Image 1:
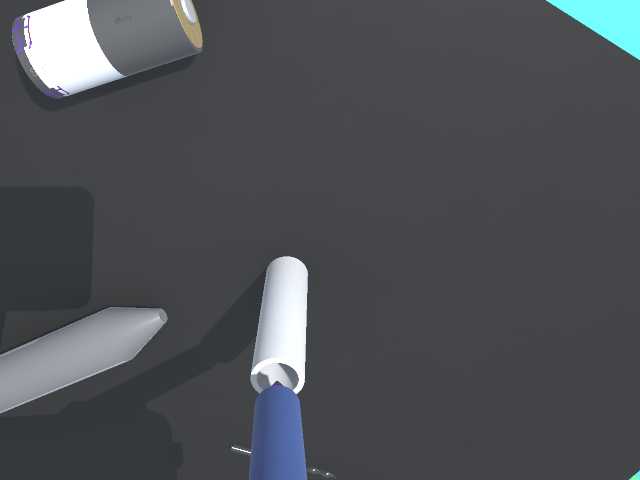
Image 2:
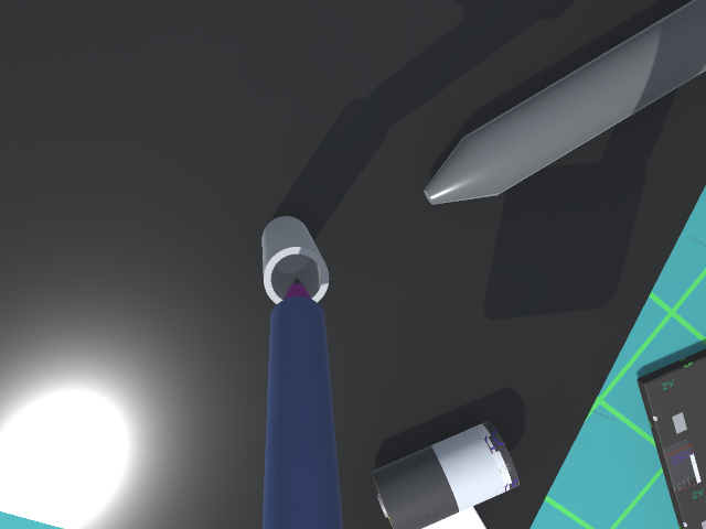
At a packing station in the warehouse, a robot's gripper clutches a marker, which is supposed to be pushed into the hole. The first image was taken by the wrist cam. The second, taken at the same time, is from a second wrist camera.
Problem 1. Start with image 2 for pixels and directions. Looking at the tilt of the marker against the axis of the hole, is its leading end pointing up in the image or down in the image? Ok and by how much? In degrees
up, 20°
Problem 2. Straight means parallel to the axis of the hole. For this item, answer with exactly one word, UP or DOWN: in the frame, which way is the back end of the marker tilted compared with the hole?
DOWN
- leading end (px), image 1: [277, 382]
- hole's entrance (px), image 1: [277, 379]
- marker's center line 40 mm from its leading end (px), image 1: [277, 449]
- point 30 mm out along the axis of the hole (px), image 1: [270, 456]
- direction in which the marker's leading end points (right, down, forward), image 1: [-0.08, -0.16, 0.98]
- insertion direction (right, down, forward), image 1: [0.00, -0.48, 0.88]
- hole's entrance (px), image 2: [296, 278]
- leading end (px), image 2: [297, 280]
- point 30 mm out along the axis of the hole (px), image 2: [305, 310]
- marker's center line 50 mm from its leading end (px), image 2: [300, 423]
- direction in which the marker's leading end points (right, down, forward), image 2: [-0.09, -0.52, 0.85]
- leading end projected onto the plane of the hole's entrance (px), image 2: [296, 278]
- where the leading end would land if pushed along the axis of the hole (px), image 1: [277, 379]
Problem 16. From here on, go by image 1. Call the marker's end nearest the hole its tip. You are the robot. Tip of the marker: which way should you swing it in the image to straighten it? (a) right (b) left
a
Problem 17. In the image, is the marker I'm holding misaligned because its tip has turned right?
No
